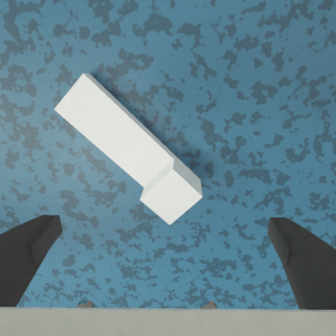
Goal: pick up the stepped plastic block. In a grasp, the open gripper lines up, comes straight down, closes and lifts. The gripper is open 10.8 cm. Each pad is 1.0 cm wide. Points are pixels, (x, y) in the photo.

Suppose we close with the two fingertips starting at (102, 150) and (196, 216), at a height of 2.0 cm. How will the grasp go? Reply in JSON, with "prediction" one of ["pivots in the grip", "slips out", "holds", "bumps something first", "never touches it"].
{"prediction": "holds"}
